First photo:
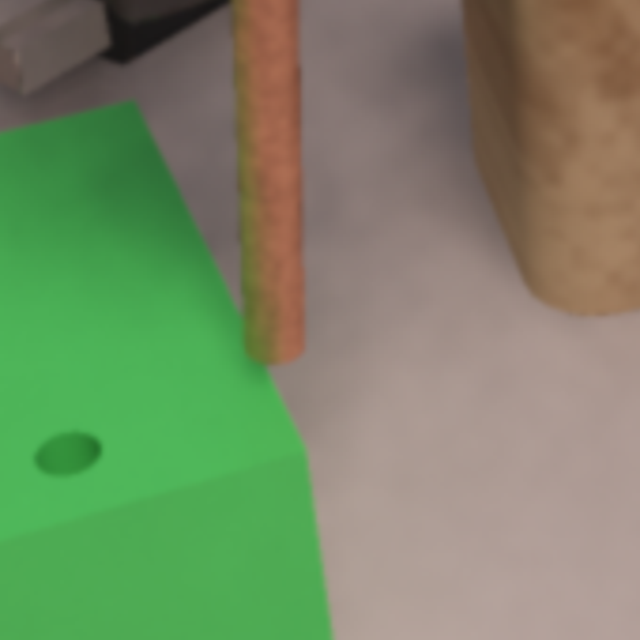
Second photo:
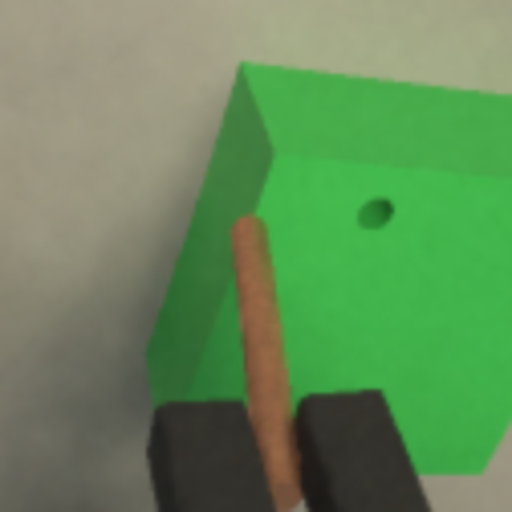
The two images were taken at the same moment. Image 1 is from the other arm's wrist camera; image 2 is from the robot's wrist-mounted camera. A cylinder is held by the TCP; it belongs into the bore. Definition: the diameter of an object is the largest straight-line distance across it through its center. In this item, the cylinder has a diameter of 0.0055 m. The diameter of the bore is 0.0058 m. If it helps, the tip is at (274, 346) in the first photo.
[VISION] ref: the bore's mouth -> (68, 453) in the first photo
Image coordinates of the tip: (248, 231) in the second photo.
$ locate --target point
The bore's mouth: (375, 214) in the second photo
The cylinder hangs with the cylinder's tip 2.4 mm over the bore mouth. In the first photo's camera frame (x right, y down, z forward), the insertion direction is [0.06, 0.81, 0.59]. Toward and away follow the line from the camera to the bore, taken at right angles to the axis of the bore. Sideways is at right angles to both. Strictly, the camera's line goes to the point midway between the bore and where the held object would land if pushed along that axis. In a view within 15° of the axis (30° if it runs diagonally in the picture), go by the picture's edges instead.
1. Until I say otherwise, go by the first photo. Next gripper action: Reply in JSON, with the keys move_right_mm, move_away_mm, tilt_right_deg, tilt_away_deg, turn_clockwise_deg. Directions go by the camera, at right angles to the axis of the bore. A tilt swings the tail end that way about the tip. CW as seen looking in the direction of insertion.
{"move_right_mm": -19.4, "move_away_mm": -6.4, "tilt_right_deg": -6, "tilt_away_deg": -2, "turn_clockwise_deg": 0}
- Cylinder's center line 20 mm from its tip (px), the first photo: (269, 155)
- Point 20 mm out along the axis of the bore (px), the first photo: (27, 270)
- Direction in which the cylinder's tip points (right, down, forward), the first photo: [-0.03, 0.84, 0.55]
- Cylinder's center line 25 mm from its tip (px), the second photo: (263, 344)
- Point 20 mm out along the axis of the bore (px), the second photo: (411, 298)
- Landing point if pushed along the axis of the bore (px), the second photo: (246, 221)
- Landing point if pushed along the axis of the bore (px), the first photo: (277, 367)
